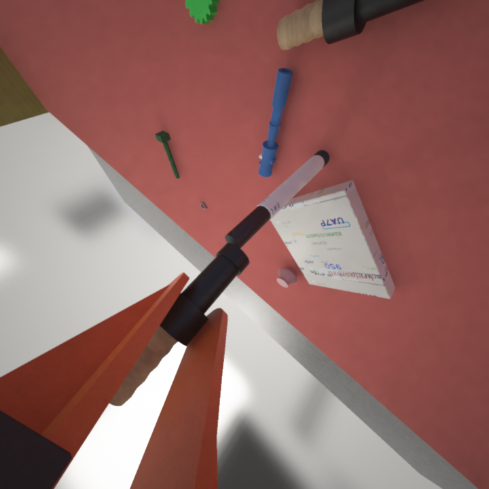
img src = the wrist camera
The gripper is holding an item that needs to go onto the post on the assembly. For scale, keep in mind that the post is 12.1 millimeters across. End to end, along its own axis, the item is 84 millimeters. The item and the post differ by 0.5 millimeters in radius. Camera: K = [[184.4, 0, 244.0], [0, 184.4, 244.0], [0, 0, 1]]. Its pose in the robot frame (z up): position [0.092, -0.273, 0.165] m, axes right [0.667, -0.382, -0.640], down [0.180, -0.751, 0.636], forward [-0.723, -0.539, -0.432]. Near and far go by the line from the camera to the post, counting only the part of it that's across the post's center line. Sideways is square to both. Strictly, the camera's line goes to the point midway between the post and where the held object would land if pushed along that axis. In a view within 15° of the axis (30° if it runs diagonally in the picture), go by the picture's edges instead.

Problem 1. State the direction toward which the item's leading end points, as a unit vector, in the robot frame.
[-0.02, 0.04, -1.00]

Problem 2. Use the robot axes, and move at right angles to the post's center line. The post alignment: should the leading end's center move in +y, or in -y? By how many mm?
+y, 6.6 mm

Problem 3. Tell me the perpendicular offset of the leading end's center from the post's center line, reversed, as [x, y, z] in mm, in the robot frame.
[-3.1, 6.6, 0.0]

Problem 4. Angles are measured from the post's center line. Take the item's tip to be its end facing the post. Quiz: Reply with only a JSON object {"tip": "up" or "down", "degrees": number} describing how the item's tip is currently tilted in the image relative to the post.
{"tip": "up", "degrees": 3}

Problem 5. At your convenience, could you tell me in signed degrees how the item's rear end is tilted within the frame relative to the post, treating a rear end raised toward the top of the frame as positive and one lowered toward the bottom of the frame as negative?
-3°

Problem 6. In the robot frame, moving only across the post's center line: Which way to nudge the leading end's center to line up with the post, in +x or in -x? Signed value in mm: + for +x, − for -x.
-3.1
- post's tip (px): (232, 242)
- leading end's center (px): (237, 253)
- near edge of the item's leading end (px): (242, 250)
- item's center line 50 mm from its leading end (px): (174, 323)
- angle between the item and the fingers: 54°
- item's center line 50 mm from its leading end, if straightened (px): (171, 320)
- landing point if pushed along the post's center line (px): (239, 251)
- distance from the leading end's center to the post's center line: 7.3 mm
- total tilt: 3°
